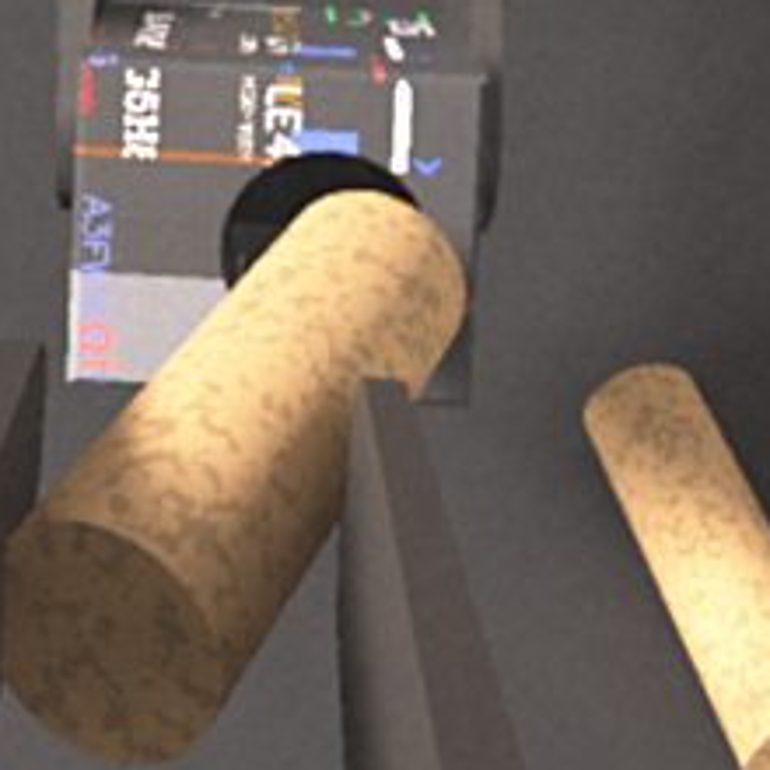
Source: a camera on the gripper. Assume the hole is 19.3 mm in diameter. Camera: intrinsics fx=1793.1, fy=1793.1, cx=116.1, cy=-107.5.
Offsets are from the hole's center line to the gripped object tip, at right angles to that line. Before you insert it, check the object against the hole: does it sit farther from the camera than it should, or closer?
Closer
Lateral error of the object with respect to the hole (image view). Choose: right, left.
Right
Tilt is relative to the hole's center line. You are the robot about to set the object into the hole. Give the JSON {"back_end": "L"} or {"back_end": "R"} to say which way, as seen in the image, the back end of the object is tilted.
{"back_end": "L"}
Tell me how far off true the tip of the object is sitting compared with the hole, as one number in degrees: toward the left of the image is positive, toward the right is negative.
-22.8°
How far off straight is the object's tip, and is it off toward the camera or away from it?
4.7°, toward the camera
